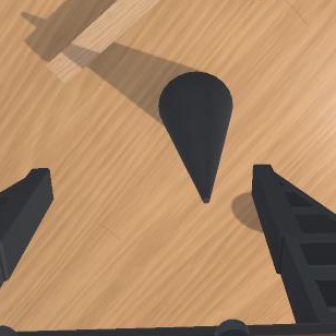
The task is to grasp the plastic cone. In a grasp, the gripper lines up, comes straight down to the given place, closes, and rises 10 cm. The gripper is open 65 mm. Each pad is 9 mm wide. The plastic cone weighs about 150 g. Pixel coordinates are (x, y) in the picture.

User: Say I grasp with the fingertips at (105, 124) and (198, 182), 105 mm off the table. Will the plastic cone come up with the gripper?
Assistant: No
